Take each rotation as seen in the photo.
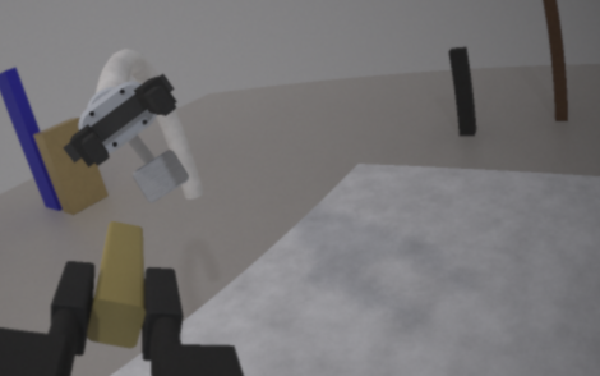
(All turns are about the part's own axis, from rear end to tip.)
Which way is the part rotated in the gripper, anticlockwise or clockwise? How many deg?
clockwise, 7.2°

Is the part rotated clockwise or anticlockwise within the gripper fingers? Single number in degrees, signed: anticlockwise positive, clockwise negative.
-7.2
